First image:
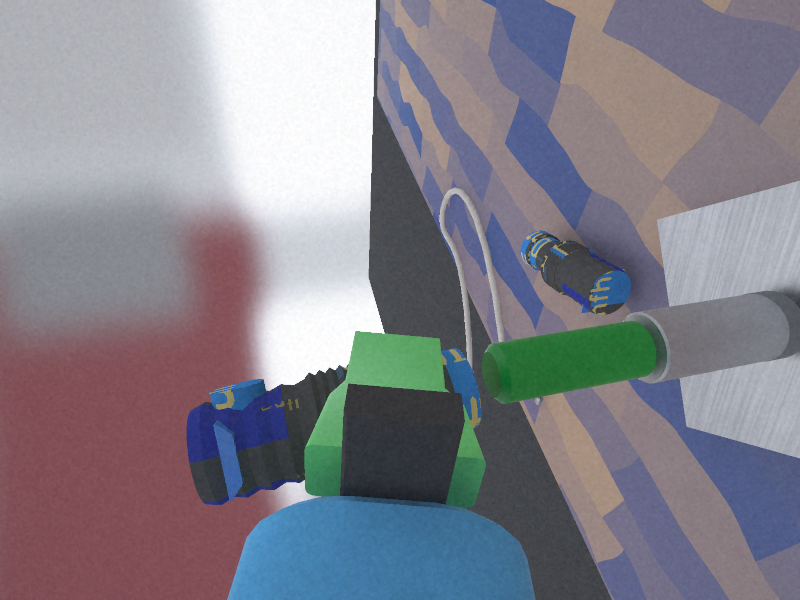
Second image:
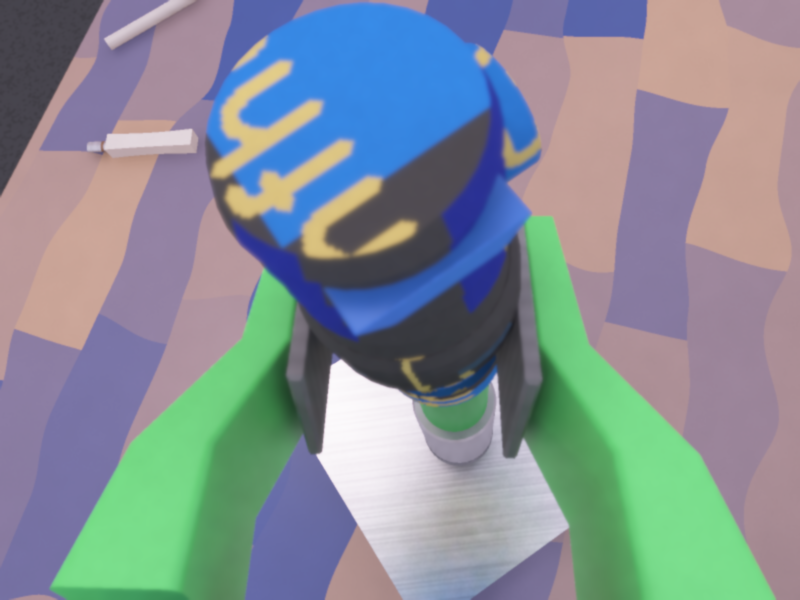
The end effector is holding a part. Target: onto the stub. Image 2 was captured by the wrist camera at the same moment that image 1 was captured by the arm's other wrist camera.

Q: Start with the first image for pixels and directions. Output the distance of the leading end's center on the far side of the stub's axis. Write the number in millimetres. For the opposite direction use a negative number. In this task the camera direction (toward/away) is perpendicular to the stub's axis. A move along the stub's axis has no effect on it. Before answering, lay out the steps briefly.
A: The first image: leading end at (465, 387), stub at (490, 374)
The second image: leading end at (440, 344), stub at (446, 345)
Let g be the gap along the axis, d the offset away from the first image's camera, and s the offset downward in the first image
s ≈ 2.0 mm
In the first image it looks 7.2 mm out along the axis: 0.93 g + 0.36 d = 7.2
In the second image it looks 0.3 mm out along the axis: 0.29 g + 0.76 d - 0.59 s = 0.3
Solving: g = 8.2 mm, d = -1.2 mm
Final answer: -1.2

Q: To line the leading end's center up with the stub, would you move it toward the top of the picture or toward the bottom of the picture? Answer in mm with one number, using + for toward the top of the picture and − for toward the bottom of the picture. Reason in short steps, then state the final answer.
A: Leading end at (465, 387), stub at (490, 374)
Gap along the axis ≈ 8.2 mm
Pushed straight on, it lands at (494, 381)
Its miss has a component of 7.6 px toward the bottom of the picture
Scale that way ≈ 3.8 px/mm
Offset = 7.6 / 3.8 = 2.0 mm
Final answer: 2.0

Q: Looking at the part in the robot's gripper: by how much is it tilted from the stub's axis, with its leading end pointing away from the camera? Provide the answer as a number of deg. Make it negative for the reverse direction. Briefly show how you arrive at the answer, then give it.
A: If it were straight, the part would be seen about 72° from end-on
It's seen about 73° from end-on
Its back end leans 73 - 72 = 1° further from the camera, so its leading end points nearer to the camera
Final answer: -1
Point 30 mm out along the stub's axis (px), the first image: (382, 393)
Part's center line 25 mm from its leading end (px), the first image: (373, 410)
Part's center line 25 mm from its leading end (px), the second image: (420, 297)
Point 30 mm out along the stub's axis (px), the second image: (437, 284)
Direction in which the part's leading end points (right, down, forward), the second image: [0.17, 0.31, 0.93]
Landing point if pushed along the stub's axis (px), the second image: (443, 357)

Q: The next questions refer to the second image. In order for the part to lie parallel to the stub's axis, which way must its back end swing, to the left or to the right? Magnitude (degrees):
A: 4° right
